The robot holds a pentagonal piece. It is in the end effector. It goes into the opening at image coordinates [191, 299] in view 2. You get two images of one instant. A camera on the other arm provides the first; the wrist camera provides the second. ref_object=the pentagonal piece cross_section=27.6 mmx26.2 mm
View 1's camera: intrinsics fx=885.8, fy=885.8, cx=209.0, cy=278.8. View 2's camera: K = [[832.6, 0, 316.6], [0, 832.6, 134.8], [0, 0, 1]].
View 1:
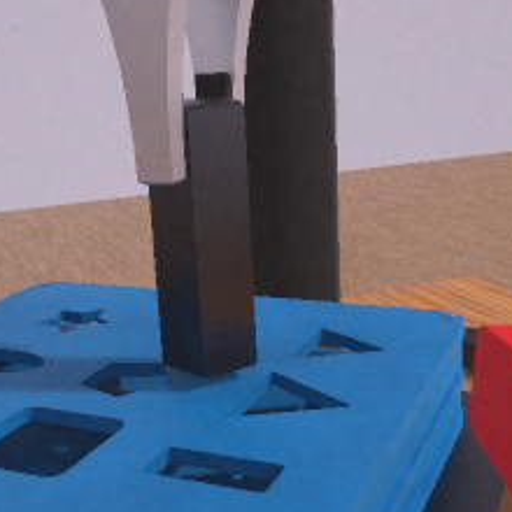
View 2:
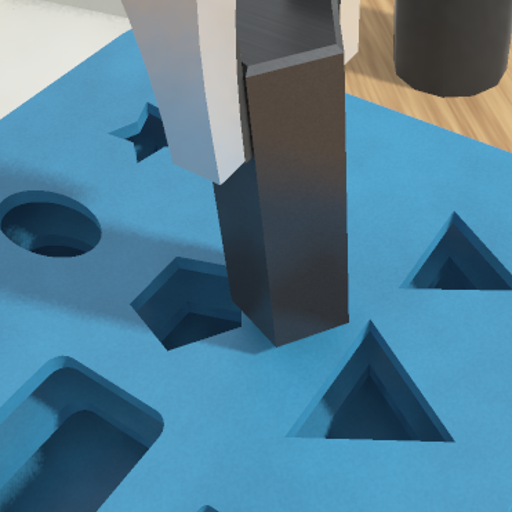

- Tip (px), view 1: (212, 361)
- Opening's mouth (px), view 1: (128, 377)
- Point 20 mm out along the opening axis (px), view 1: (122, 312)
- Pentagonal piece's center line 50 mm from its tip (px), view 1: (201, 193)
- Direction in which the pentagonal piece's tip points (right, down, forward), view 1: [0.06, 0.96, 0.26]
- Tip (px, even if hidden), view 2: (295, 299)
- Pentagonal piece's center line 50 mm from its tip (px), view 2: (281, 134)
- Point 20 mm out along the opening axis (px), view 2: (179, 242)
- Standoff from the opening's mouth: 3.5 mm
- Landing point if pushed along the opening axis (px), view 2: (295, 308)
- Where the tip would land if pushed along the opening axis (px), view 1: (212, 372)

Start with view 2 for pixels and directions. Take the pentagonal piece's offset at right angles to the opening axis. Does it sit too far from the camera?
No.

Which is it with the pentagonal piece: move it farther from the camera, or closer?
Move it farther from the camera, 7.6 mm.

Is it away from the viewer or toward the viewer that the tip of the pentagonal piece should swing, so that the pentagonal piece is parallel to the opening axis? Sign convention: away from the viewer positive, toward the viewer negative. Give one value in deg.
0

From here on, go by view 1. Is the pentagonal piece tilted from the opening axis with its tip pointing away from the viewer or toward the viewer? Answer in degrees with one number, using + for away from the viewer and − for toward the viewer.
0
